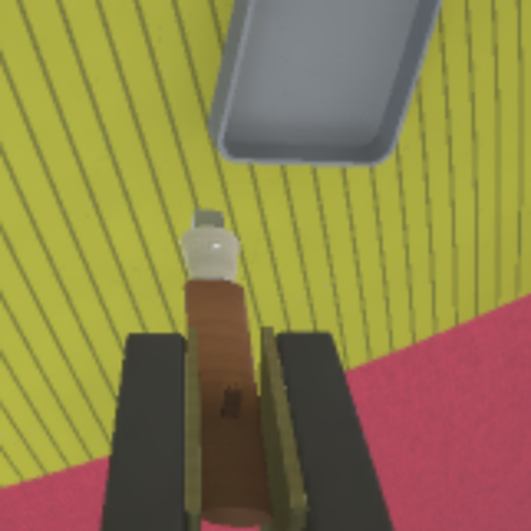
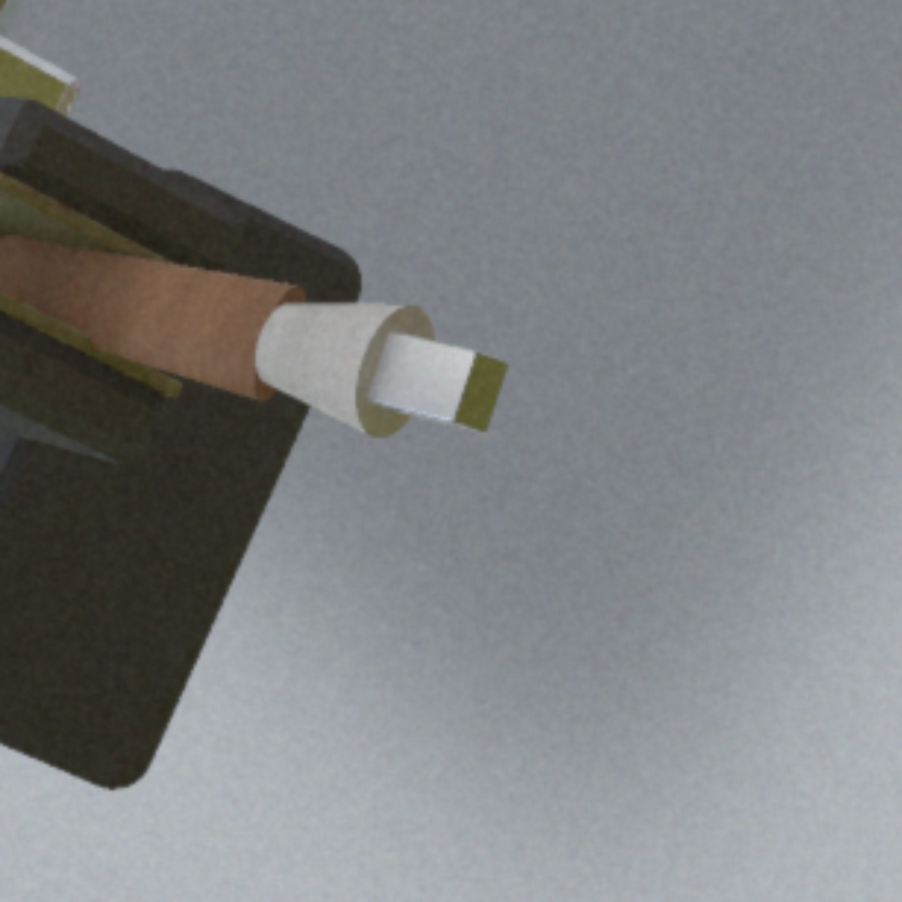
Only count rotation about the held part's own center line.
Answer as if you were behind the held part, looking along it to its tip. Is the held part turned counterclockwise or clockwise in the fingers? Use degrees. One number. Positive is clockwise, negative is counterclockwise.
7
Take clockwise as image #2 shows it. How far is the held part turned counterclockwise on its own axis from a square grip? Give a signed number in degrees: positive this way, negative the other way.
7
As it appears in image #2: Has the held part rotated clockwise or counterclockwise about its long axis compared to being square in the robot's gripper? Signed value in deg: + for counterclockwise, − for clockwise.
7
